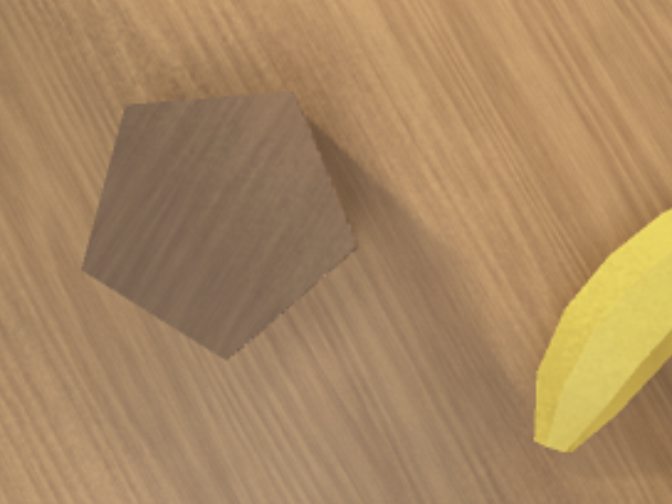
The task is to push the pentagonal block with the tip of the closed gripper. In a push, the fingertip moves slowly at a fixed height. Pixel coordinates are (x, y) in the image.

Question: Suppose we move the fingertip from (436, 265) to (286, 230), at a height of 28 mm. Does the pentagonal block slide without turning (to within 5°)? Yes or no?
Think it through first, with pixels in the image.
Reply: In the image, it goes mostly left.
The center of mass is at (228, 216).
The push's line passes through the center of mass.
Pushing left, through the center of mass, slides it with almost no turn.
Answer: Yes
